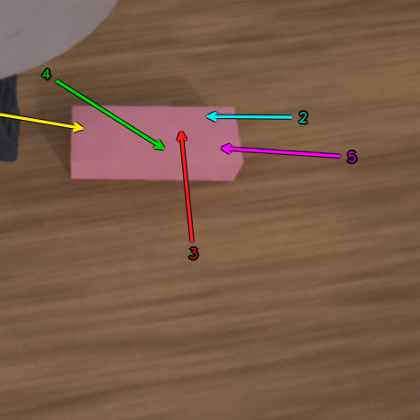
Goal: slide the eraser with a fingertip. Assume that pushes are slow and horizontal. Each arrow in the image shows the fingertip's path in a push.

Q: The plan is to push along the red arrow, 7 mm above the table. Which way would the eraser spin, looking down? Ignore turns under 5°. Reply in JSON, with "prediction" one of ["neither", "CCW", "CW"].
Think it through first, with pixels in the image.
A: The push goes from [192, 241] to [181, 132].
In the image, it goes mostly up.
The center of mass is at [152, 143].
The push's line passes right of the center of mass.
Pushing up, right of the center of mass, turns it counterclockwise.
Answer: {"prediction": "CCW"}
